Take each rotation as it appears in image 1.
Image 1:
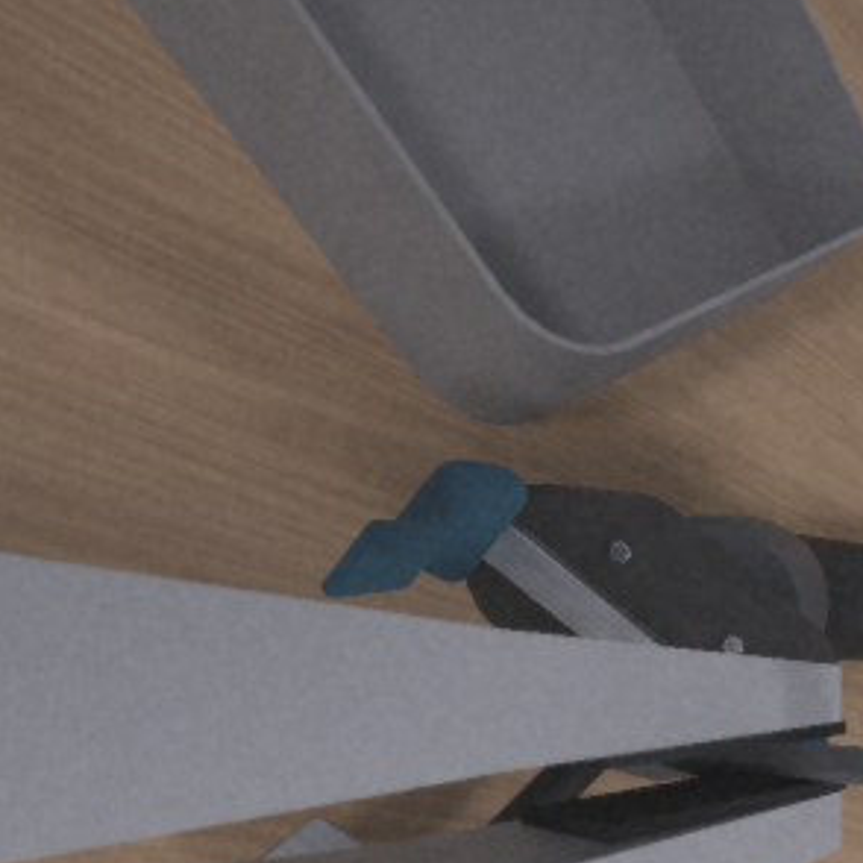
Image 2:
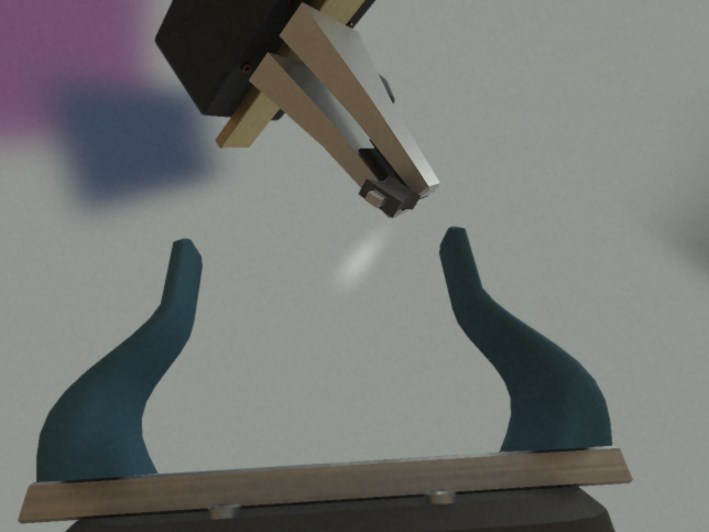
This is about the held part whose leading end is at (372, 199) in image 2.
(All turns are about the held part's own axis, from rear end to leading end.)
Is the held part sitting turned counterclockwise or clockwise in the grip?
clockwise
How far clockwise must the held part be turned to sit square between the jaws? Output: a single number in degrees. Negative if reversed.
-21
